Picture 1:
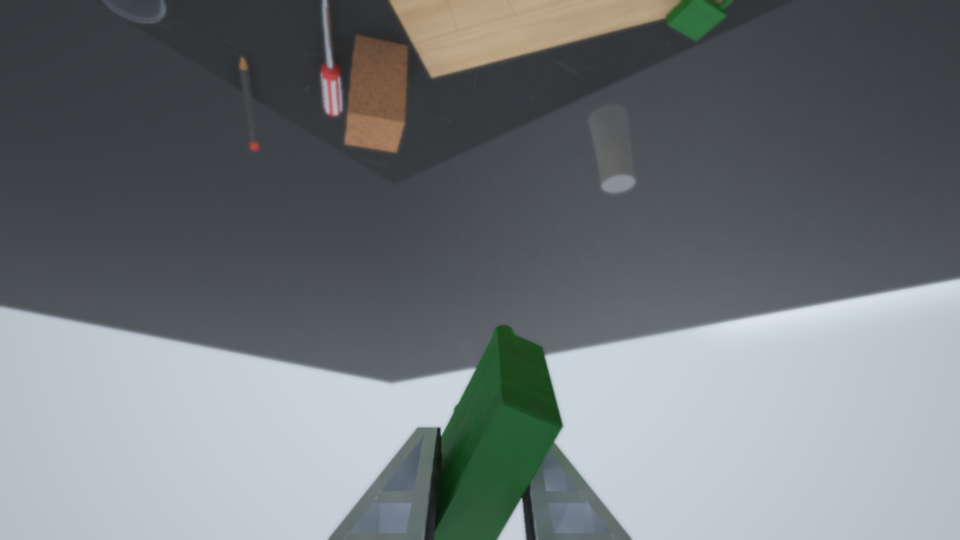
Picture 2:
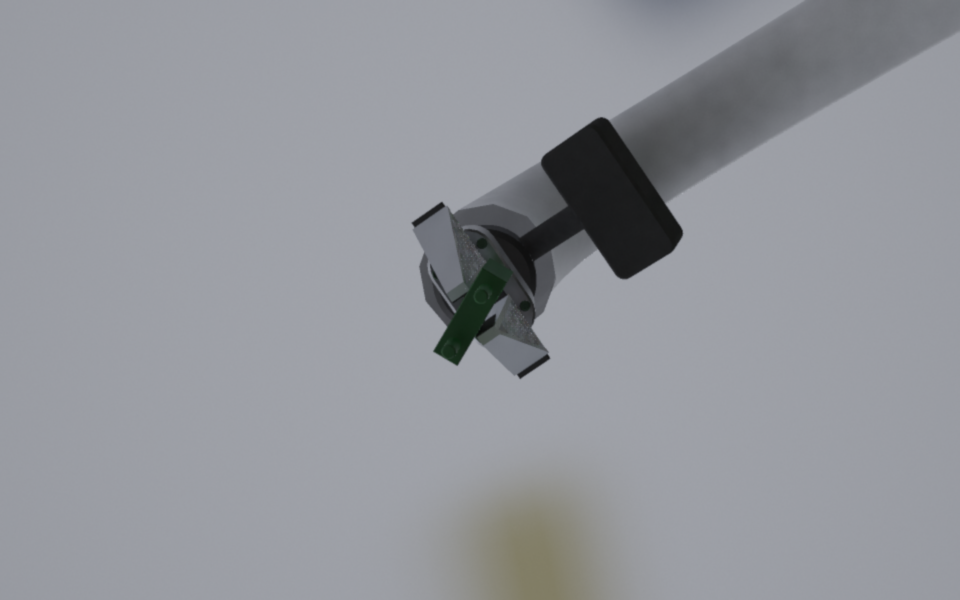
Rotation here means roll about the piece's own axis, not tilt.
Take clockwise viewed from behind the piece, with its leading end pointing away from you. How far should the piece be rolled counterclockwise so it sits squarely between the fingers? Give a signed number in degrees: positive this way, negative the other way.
+25.1
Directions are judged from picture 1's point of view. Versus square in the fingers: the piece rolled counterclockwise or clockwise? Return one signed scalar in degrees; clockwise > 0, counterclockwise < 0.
+25.1
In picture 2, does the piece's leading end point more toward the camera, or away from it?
toward
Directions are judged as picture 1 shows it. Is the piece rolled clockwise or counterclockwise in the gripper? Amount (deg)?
clockwise, 25.1 deg
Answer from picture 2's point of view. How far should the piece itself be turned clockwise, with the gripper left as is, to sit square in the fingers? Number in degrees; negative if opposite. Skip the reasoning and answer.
+25.1
